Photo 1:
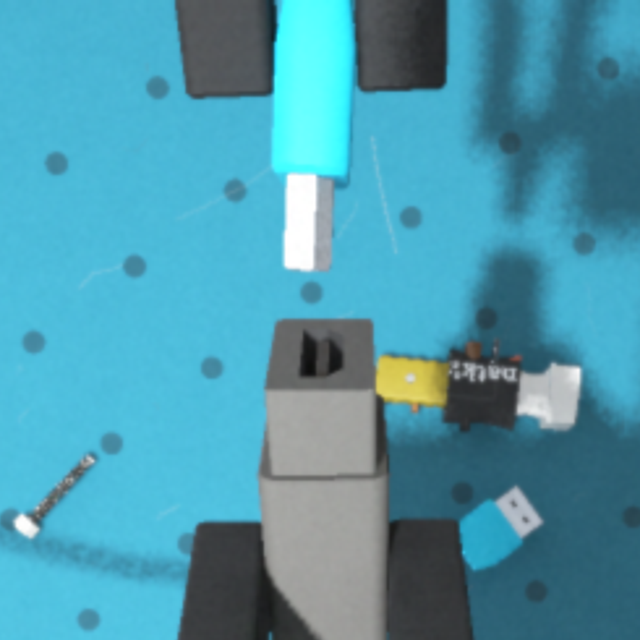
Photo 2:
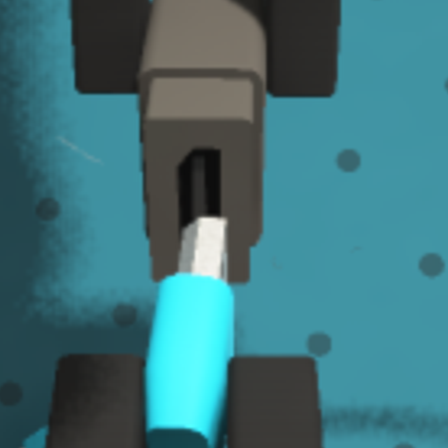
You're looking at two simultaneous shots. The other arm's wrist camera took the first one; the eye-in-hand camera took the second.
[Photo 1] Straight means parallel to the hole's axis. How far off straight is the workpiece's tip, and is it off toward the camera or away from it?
17°, toward the camera
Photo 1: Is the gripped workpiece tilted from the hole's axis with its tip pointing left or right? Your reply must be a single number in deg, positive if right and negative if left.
-5
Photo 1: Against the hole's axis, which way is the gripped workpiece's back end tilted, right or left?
right
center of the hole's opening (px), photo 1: (322, 351)
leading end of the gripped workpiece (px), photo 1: (309, 270)
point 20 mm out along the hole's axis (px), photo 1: (315, 160)
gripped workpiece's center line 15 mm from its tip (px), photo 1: (315, 117)
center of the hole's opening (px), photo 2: (199, 205)
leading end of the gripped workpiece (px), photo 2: (206, 258)
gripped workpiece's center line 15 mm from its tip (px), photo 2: (191, 370)
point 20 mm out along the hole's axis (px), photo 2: (191, 306)
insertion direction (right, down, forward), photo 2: [0.02, -0.68, 0.73]
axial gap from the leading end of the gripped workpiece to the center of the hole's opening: 8.5 mm
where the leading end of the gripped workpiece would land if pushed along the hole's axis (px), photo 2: (209, 218)
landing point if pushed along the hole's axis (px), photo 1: (312, 346)
